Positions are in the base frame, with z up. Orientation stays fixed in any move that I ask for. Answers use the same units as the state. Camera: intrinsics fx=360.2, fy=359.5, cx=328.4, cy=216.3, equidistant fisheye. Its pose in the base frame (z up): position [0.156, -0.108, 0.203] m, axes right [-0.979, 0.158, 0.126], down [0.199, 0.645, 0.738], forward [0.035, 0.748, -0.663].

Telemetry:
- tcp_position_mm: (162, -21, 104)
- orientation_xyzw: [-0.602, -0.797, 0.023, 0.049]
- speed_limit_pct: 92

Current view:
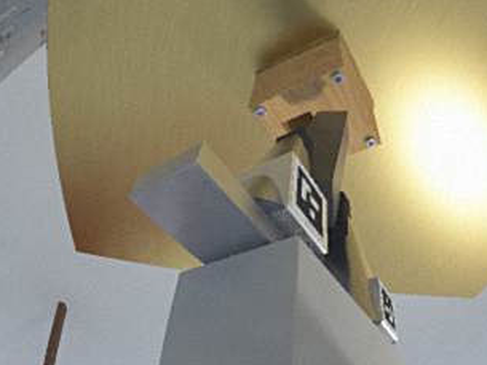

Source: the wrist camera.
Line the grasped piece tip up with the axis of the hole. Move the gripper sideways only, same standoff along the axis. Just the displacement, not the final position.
(19, 8, -2)
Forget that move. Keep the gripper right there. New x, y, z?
(162, -21, 104)
